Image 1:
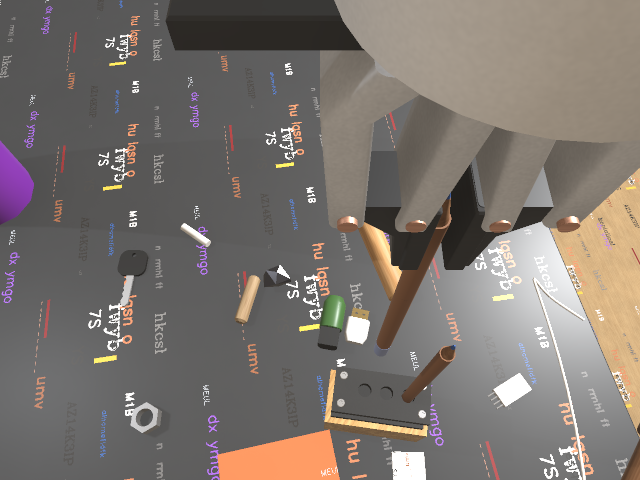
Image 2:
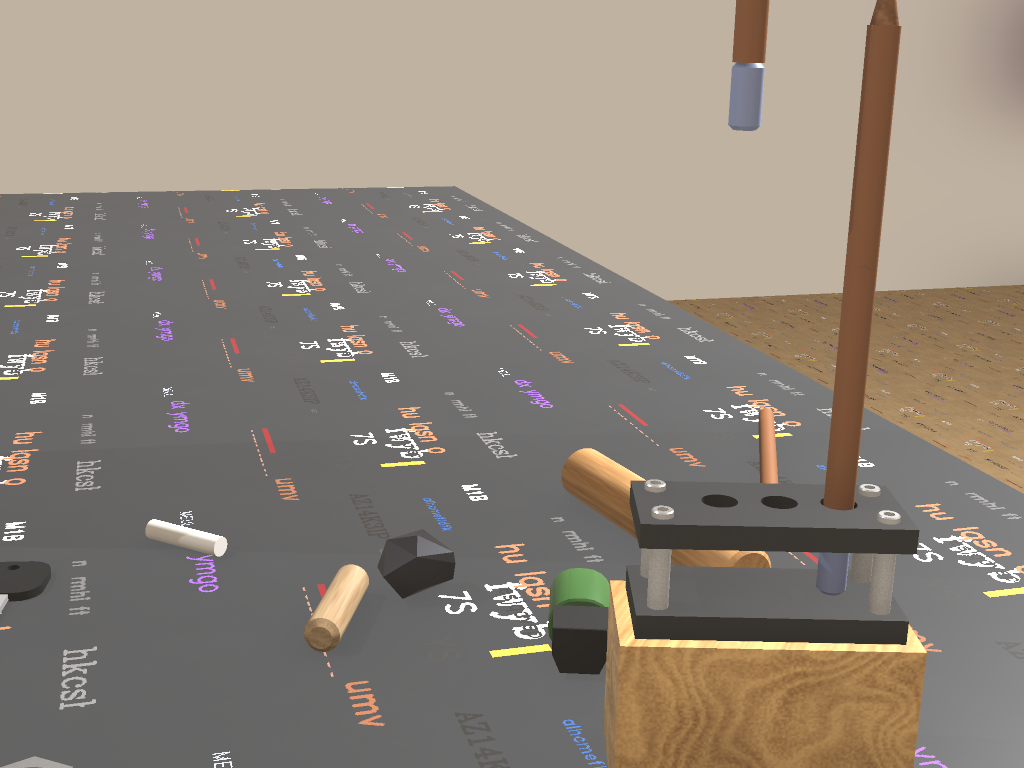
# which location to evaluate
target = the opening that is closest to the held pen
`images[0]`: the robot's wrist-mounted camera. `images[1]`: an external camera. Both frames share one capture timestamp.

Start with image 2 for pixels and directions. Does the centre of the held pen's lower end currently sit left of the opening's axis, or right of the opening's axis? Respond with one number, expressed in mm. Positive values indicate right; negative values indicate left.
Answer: -0.2
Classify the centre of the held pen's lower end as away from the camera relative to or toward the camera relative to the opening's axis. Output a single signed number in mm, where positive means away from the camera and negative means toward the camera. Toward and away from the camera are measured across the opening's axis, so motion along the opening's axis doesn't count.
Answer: 4.0
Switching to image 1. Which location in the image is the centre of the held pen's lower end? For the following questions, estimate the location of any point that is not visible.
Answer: (380, 350)
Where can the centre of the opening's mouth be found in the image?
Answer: (364, 390)
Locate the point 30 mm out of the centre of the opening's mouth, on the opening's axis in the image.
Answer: (368, 380)
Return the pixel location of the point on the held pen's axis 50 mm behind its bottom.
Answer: (394, 318)
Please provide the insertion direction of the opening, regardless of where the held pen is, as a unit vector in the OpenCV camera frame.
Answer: [0.00, 0.46, 0.89]
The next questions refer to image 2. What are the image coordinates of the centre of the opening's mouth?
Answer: (719, 501)
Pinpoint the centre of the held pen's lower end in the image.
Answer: (744, 129)
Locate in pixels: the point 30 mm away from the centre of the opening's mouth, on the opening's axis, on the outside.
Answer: (727, 379)
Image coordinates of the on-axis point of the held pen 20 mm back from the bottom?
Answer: (750, 36)
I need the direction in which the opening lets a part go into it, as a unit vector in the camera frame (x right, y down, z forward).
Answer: [-0.02, 0.96, 0.28]
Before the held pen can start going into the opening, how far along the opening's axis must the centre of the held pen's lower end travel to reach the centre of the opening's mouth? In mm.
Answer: 86.6 mm
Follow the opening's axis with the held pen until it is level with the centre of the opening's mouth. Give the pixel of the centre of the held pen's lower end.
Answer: (719, 495)
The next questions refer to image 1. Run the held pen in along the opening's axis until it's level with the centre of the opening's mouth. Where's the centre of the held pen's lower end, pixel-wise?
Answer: (366, 384)
